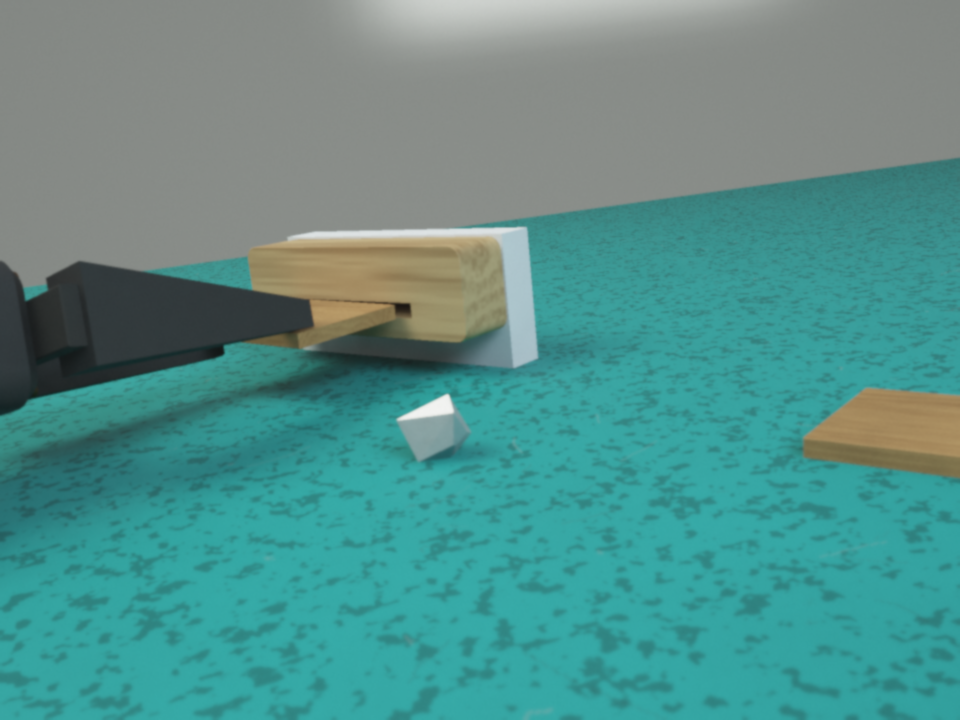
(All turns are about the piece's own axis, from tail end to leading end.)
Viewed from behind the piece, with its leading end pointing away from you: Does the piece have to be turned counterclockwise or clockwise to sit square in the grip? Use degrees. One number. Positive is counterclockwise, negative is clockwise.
+16
